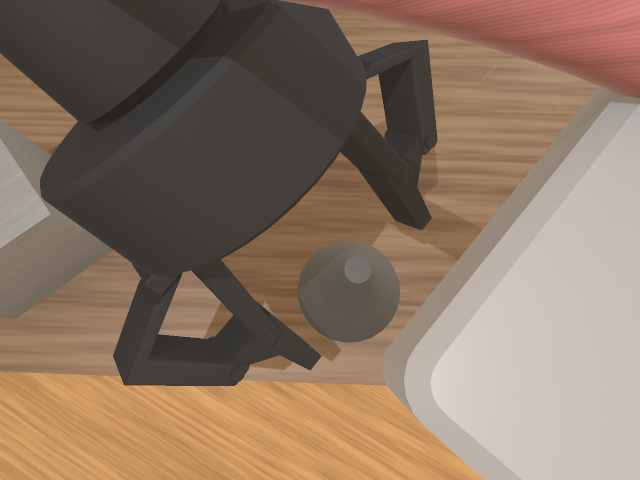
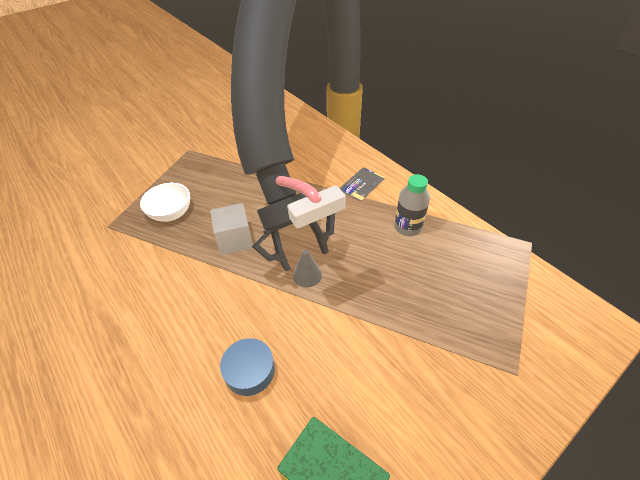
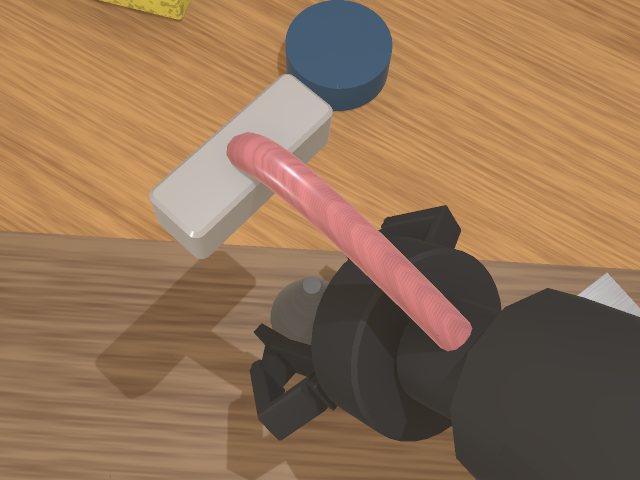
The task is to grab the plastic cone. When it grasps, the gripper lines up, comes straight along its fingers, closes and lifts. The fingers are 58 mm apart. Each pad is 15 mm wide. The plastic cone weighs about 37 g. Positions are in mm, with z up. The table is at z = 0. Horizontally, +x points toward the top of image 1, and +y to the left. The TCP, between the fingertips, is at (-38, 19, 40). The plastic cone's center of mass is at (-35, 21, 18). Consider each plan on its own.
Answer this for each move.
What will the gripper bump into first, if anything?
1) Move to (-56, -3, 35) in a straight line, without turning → Nothing
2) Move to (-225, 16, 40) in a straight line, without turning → The plastic cone
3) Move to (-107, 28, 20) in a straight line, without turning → The plastic cone
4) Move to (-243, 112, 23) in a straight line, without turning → The plastic cone
